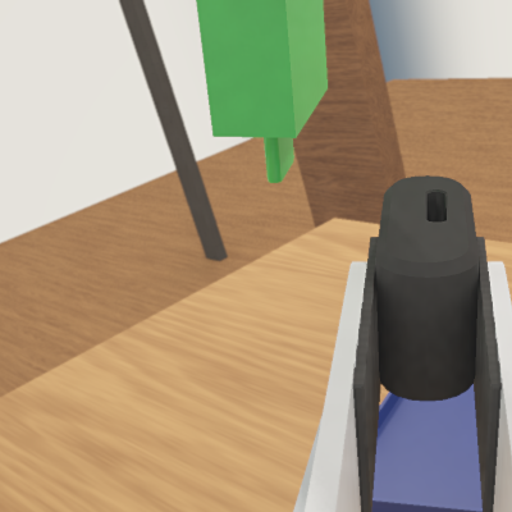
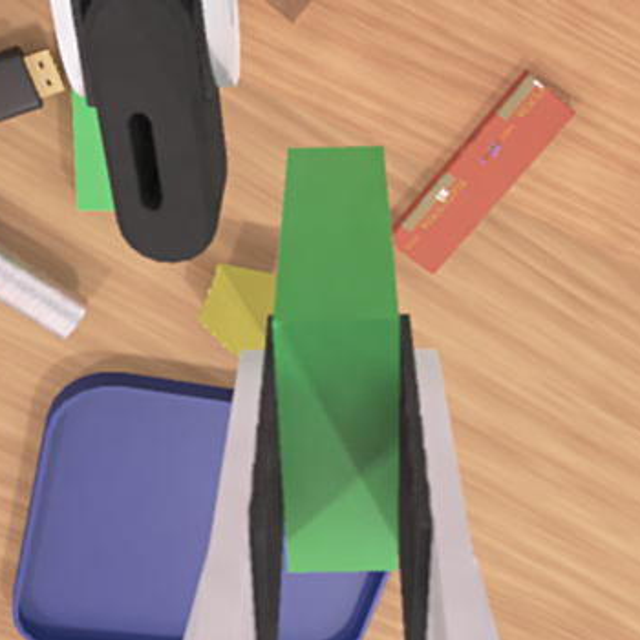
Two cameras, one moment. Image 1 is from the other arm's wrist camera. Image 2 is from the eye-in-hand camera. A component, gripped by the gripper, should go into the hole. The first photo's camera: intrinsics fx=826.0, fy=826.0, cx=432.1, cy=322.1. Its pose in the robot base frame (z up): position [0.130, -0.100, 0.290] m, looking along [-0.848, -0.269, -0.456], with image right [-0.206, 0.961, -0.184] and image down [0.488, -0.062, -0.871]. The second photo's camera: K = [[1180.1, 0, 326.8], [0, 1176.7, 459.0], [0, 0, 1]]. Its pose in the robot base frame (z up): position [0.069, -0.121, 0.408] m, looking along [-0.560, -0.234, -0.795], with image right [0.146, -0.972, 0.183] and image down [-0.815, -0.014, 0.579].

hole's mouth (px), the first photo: (436, 205)
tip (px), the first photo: (281, 170)
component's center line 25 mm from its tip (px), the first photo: (268, 19)
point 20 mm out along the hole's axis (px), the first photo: (437, 80)
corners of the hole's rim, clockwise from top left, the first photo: (426, 190), (445, 190), (447, 221), (426, 221)
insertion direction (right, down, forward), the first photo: [0.00, 0.88, 0.48]
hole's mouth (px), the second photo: (145, 163)
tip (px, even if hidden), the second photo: (338, 228)
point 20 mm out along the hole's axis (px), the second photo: (125, 222)
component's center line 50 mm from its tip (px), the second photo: (339, 420)
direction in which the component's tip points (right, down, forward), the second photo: [0.00, -0.59, 0.81]
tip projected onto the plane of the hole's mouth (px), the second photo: (338, 222)
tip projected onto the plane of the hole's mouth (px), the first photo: (282, 183)
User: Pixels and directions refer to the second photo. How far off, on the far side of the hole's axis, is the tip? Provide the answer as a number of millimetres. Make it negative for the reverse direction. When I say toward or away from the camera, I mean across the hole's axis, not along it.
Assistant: 4
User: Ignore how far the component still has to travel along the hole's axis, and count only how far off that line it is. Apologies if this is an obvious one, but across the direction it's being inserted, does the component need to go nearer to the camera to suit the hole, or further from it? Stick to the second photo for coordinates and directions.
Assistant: nearer
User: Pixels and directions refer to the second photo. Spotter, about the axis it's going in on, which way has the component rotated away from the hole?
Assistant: Clockwise
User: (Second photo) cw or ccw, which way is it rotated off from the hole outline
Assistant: cw
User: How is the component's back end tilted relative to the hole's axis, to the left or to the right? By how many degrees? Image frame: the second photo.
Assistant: 0.0°
